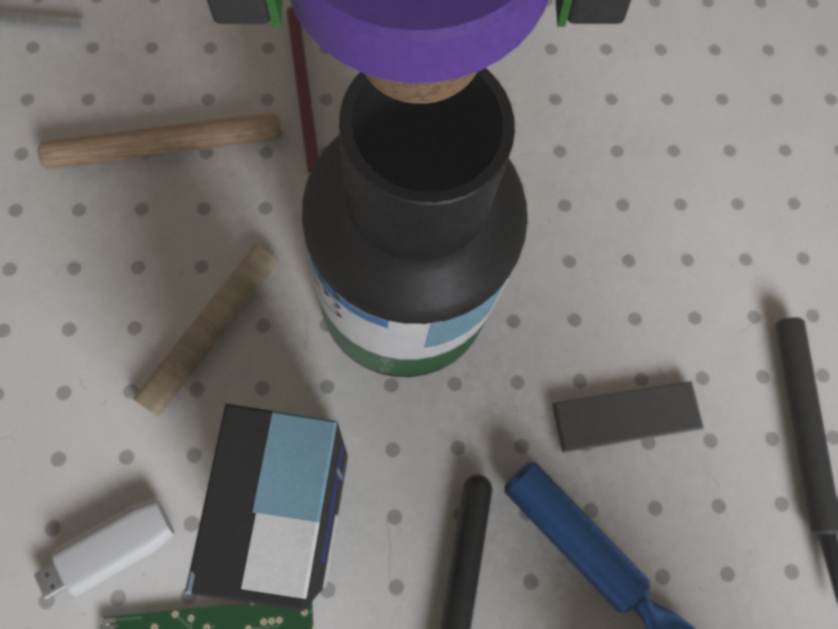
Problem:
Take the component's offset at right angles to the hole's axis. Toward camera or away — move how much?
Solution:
5.4 mm toward the camera.
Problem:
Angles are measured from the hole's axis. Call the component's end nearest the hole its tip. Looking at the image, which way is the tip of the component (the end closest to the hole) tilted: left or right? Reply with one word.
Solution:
right
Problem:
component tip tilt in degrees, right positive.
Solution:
4
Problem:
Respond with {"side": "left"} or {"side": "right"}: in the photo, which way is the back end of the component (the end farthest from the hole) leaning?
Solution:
{"side": "left"}
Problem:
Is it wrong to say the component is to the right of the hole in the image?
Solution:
Yes
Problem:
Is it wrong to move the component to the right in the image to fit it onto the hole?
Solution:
No
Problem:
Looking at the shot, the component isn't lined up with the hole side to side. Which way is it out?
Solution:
Left
